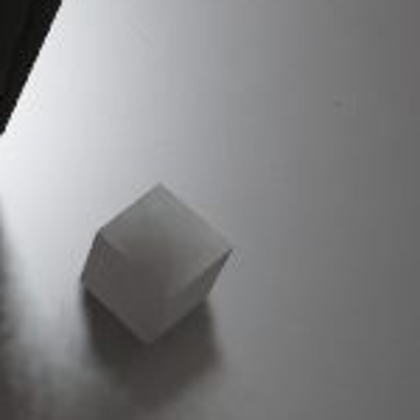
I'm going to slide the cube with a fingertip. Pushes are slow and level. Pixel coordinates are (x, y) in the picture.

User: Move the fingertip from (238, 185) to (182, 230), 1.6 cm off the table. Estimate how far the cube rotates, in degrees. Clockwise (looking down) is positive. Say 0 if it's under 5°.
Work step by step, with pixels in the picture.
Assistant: In the picture, it goes mostly left.
The center of mass is at (154, 263). Projected to the push's height, it's at (160, 248).
The push's line passes through the center of mass.
Pushing left, through the center of mass, slides it with almost no turn.
Answer: 0
